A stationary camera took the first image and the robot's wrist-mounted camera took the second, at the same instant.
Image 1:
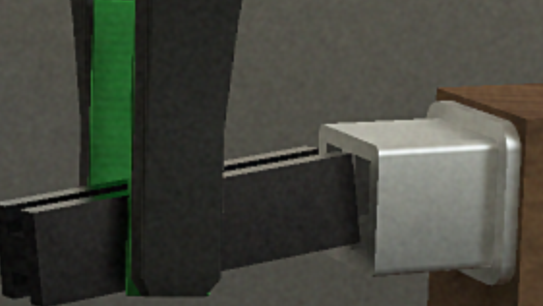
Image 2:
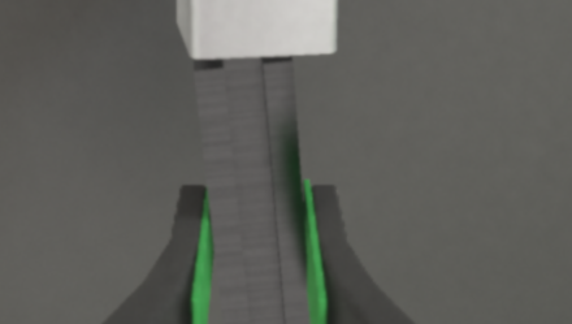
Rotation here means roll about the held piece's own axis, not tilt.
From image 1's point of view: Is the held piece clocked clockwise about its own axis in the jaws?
yes
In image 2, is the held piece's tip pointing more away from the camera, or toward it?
toward
